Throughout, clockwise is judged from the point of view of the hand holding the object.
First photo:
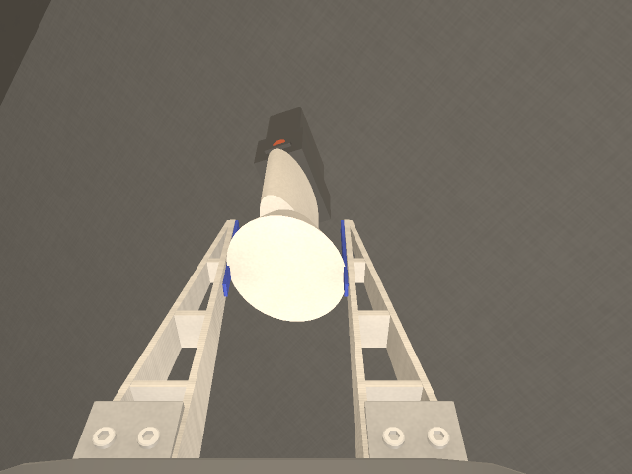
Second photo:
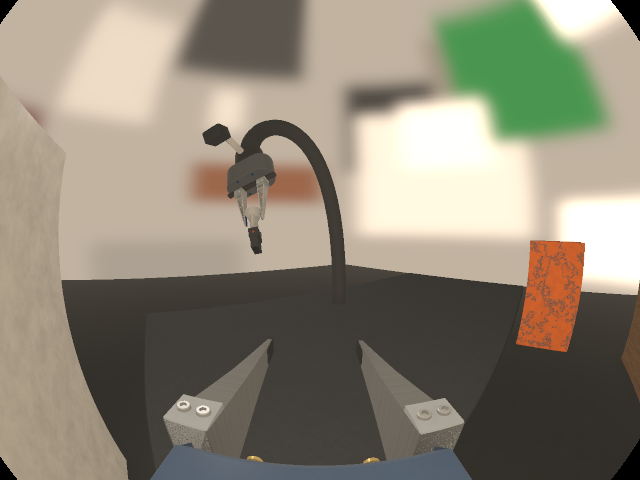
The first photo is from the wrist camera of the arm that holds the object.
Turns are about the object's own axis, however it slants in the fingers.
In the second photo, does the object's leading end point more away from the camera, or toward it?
Toward
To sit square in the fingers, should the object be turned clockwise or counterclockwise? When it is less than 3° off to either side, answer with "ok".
Clockwise
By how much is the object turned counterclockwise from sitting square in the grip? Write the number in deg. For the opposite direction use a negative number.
19
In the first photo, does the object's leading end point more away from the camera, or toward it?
Away
